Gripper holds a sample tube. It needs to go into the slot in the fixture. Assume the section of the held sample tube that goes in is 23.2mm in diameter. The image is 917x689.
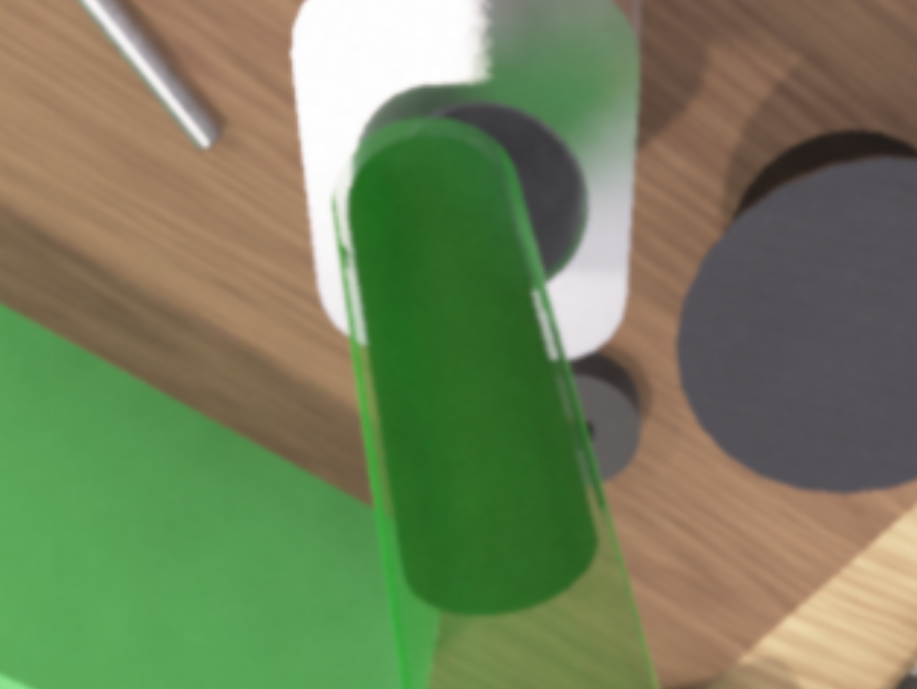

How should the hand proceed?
Tilt the sample tube's rear end 17° left and 9° closer to the camera, pivoting on its tip. Move the sample tube 7.6 mm right and 0.5 mm farther from the camera. Then push it straight in.

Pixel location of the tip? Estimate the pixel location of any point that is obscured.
(424, 197)

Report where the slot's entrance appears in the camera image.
(485, 205)

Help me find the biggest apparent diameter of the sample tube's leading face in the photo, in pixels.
170 px

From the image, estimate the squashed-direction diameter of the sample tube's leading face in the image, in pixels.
143 px

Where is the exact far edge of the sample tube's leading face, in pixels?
(406, 265)

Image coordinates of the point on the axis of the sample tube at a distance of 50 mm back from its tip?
(490, 505)

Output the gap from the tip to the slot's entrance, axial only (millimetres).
3.5 mm

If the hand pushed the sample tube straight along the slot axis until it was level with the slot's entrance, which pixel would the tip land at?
(427, 185)
